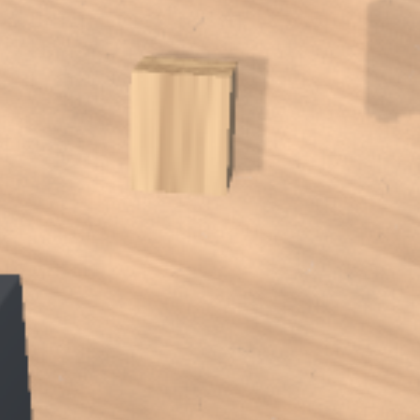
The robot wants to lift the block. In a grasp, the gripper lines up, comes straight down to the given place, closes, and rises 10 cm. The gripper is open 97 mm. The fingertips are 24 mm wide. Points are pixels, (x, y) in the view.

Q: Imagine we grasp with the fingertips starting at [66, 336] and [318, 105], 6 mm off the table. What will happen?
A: It slips out as the fingers close.
